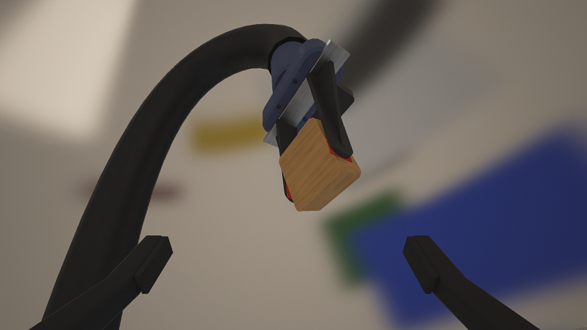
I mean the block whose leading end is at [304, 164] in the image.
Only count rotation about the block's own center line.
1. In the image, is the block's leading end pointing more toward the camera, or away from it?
Toward
